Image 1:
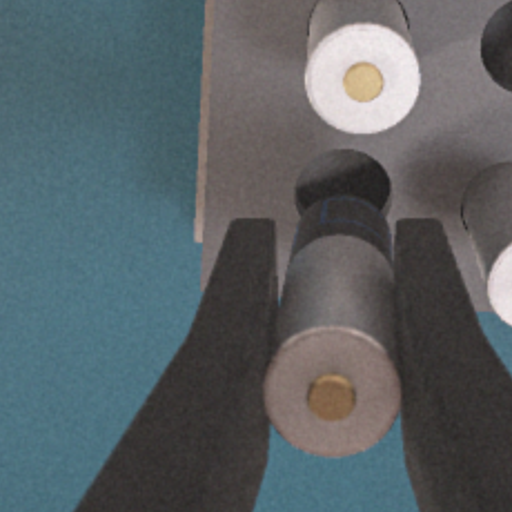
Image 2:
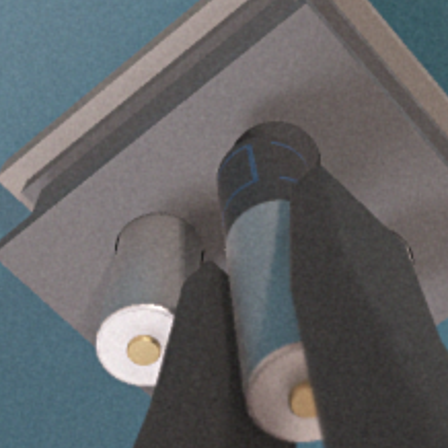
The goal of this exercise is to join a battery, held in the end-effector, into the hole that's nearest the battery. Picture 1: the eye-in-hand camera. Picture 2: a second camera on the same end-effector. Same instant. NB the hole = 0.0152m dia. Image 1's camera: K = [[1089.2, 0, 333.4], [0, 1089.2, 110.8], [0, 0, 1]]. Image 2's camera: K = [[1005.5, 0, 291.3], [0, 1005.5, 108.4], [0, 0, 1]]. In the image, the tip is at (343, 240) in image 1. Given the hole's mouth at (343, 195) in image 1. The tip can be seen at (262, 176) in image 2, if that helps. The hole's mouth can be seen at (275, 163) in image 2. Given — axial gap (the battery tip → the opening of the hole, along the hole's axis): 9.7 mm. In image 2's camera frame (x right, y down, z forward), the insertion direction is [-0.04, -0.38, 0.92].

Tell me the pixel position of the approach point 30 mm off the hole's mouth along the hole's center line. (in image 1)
(346, 280)
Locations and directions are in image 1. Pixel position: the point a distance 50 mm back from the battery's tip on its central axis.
(331, 394)
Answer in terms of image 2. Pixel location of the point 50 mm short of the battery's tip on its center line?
(309, 394)
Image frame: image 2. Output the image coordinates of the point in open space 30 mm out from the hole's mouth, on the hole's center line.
(280, 258)
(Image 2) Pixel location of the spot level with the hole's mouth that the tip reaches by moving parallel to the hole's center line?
(261, 149)
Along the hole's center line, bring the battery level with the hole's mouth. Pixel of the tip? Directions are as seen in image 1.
(342, 215)
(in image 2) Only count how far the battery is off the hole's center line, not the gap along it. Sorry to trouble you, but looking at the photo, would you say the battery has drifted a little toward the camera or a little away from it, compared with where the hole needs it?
toward
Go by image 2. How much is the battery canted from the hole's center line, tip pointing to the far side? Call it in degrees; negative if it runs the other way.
-3
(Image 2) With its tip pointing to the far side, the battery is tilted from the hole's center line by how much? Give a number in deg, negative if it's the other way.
-3
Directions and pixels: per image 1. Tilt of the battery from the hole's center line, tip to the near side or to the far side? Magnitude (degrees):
Far side, 6°
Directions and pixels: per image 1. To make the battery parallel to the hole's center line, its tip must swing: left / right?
Left
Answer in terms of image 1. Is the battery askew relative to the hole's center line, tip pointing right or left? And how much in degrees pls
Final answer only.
Right, 2°
